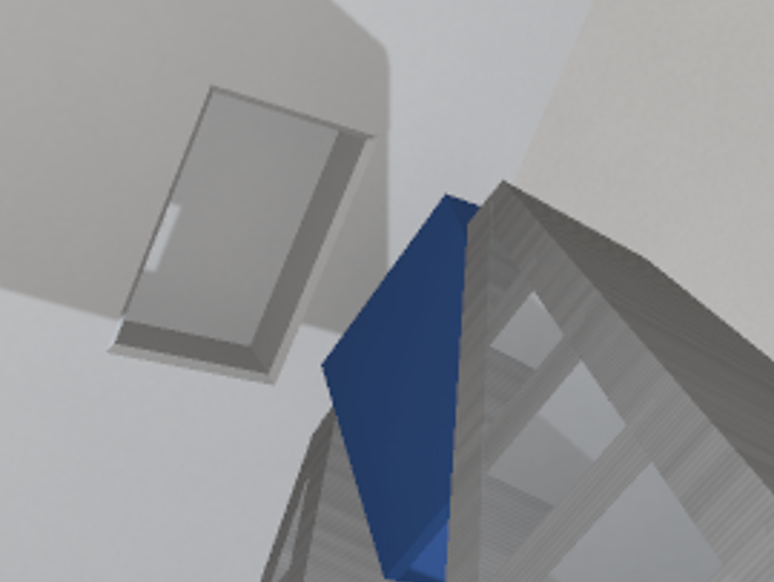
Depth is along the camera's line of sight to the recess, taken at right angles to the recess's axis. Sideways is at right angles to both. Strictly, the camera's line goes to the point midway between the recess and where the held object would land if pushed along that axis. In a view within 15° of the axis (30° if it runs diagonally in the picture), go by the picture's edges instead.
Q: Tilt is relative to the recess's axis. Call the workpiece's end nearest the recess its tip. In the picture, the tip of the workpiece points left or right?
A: right
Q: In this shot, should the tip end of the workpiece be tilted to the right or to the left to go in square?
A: It should be tilted to the left.
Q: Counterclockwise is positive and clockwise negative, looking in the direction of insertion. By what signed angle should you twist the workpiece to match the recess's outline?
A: +2°
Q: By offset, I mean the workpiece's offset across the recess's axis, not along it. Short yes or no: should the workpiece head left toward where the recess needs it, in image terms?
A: Yes
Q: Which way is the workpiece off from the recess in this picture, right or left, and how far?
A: Right, 9.3 mm
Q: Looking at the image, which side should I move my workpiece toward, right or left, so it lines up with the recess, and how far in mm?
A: Left, 9.3 mm
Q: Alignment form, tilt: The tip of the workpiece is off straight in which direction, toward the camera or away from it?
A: The tip is off straight by 9° toward the camera.
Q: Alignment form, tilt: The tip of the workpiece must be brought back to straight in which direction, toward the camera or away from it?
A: The tip must be brought back 9° away from the camera.
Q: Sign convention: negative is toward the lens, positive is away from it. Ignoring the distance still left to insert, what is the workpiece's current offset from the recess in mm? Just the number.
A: 13.6
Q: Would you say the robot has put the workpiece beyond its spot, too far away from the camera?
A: Yes
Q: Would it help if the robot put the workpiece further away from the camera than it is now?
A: No
